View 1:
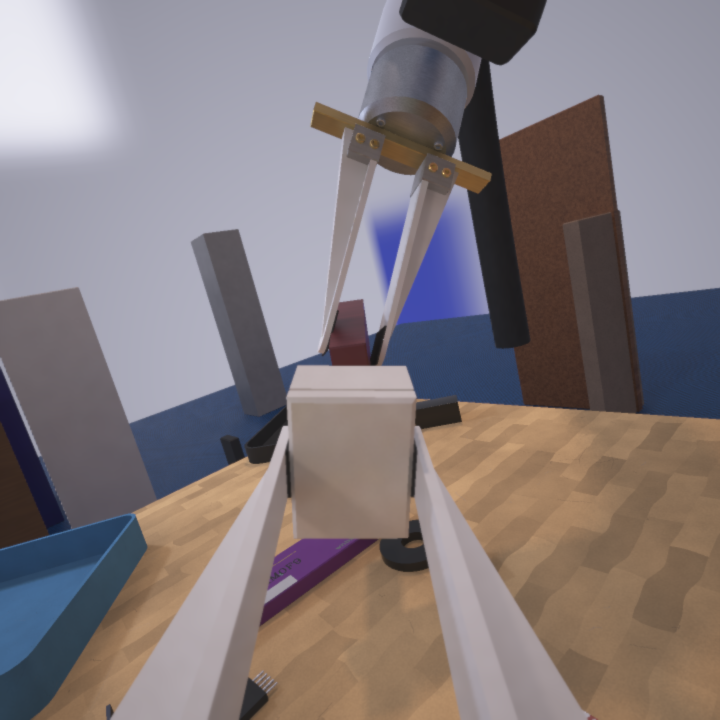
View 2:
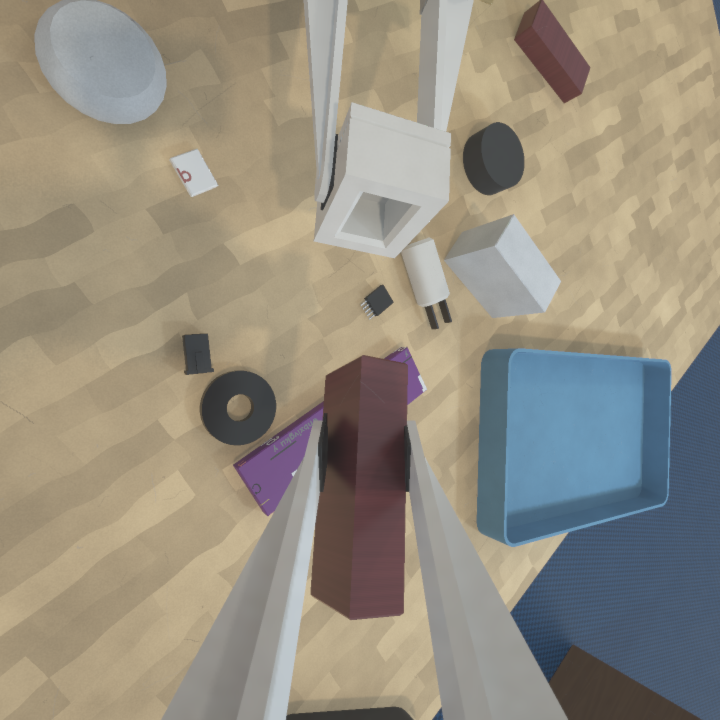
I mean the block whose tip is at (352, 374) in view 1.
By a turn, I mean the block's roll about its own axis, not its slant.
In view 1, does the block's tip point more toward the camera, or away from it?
toward
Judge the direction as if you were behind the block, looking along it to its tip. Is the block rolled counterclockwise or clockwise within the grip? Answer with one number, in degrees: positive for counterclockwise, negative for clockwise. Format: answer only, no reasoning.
-27
